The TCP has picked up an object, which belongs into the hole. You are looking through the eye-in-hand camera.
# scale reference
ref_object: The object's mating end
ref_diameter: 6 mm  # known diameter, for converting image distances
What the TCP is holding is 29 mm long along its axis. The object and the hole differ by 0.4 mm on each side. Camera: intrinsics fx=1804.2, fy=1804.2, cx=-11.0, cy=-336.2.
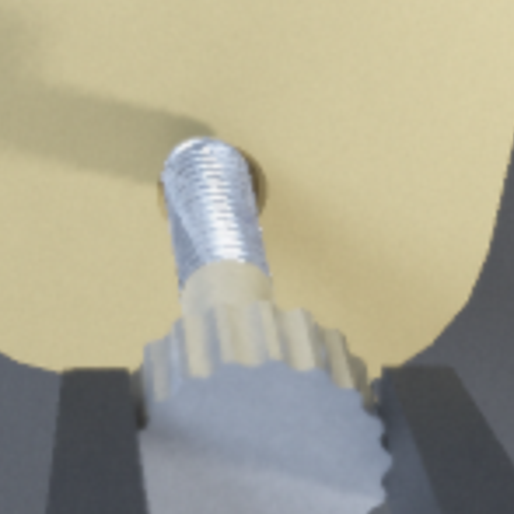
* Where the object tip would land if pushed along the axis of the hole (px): x=201, y=160
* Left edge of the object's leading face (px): x=164, y=180

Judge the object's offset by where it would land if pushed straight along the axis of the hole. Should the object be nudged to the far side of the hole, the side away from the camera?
Yes
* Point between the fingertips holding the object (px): x=251, y=408
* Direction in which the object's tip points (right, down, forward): [0.01, -0.30, 0.95]
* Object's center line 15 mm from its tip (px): x=229, y=310
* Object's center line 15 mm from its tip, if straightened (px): x=236, y=301

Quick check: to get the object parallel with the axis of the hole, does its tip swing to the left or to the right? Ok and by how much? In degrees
2 degrees left
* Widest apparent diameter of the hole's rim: 97 px
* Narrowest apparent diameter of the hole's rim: 85 px
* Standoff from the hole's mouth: 1.6 mm
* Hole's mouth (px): x=212, y=192

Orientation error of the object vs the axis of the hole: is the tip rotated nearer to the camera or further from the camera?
Nearer

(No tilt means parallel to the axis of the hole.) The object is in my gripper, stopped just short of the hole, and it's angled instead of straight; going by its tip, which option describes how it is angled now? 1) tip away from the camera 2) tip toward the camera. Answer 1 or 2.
2
